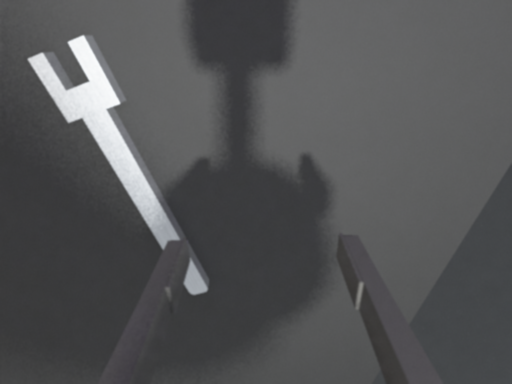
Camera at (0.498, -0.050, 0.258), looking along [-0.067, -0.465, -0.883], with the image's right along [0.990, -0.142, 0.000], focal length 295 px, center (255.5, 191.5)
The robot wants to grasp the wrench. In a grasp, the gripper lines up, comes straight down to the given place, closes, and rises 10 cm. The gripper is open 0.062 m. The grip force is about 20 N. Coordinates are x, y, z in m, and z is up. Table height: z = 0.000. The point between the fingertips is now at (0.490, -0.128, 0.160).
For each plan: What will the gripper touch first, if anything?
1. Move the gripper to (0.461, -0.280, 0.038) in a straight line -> Nothing
